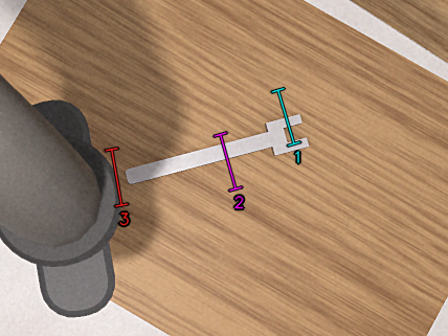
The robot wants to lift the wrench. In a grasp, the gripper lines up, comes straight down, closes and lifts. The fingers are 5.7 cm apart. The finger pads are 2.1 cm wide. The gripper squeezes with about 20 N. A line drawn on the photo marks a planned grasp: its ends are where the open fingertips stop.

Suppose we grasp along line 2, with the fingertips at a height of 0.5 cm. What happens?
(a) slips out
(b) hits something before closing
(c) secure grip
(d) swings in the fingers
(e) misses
c
